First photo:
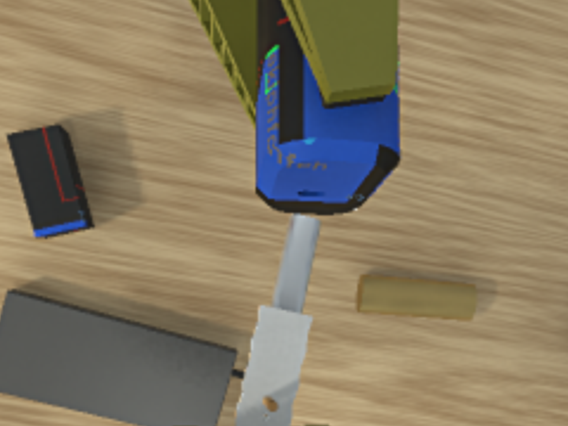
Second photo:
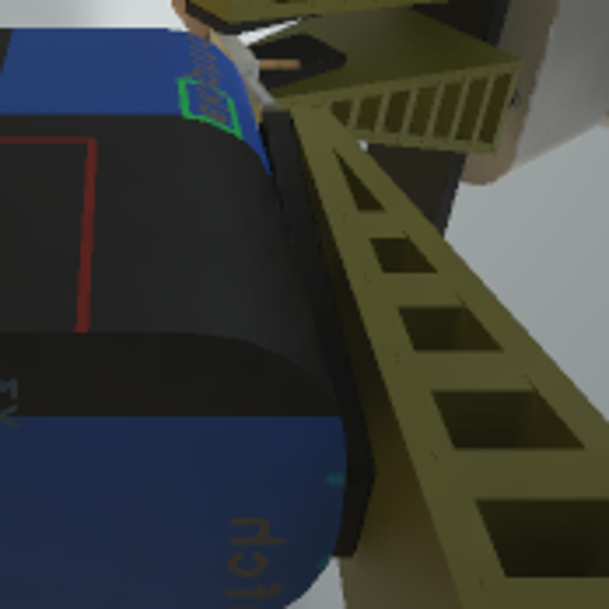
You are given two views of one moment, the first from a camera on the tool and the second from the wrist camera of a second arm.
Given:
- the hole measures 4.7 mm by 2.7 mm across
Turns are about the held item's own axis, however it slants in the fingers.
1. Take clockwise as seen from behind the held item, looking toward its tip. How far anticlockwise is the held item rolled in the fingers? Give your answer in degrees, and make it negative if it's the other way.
-6
